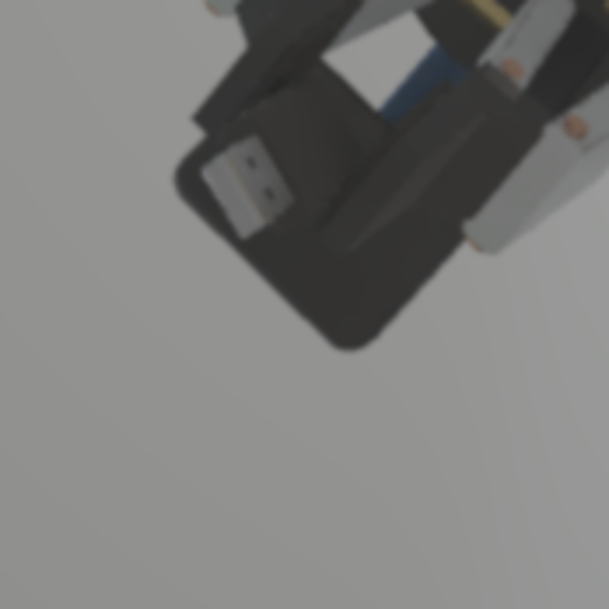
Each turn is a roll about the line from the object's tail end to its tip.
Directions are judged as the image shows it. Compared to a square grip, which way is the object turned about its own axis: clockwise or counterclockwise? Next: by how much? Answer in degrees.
18.1 degrees clockwise
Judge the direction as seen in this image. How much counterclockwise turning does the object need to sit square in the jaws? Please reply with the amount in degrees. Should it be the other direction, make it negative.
18.1
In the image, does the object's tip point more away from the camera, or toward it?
Toward
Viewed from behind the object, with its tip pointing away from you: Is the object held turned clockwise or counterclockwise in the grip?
Counterclockwise
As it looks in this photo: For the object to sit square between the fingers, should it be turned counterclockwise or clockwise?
Counterclockwise
